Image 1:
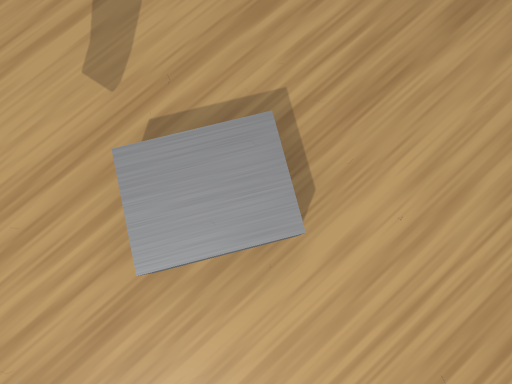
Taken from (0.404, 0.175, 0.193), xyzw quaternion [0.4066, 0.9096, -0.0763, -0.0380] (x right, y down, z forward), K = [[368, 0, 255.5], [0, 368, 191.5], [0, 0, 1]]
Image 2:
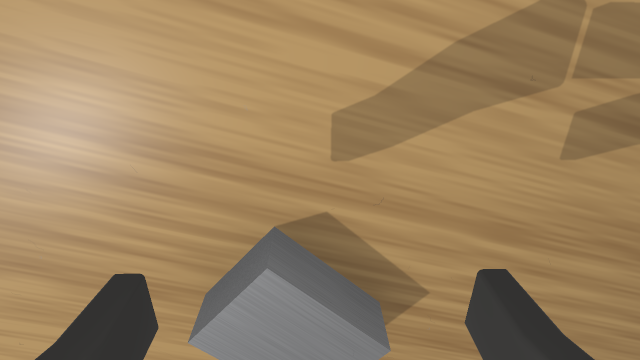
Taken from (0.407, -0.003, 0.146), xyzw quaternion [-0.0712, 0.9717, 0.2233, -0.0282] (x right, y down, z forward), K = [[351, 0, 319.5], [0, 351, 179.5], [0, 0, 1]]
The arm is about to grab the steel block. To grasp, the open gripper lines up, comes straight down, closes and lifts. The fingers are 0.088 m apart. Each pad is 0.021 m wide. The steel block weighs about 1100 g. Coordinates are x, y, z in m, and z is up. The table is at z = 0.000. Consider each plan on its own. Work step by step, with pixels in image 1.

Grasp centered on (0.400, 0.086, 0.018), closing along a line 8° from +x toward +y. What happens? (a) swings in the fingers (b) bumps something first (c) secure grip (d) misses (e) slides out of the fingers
Open fingertips: (70, 201) and (177, 60)
Their height above the table: 0.018 m
Way in: clear.
The fingers overlap it by 0.014 m from their tips.
They meet a corner or a slope.
That's too steep for friction to hold.
Answer: e

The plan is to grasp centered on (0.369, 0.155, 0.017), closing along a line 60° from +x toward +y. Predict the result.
Open fingertips: (243, 92) and (301, 259)
Their height above the table: 0.017 m
Way in: clear.
The fingers overlap it by 0.014 m from their tips.
Width at the pads: 0.058 m
Once gripped, the pads press on it head-on.
Weight: about 1100 g
Center of mass: (210, 195), 0.033 m horizontally from the middle of where it's gripped
That's more twist than the pads can resist.
Answer: It swings in the fingers, since they grip too far from its center of mass.

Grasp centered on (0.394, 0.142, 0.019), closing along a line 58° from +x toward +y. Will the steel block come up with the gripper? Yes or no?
Open fingertips: (194, 108) and (241, 283)
Their height above the table: 0.019 m
Way in: clear.
The fingers overlap it by 0.012 m from their tips.
Width at the pads: 0.058 m
Once gripped, the pads press on it head-on.
Weight: about 1100 g
Center of mass: (210, 195), 0.004 m horizontally from the middle of where it's gripped
The pads can hold that.
Answer: Yes
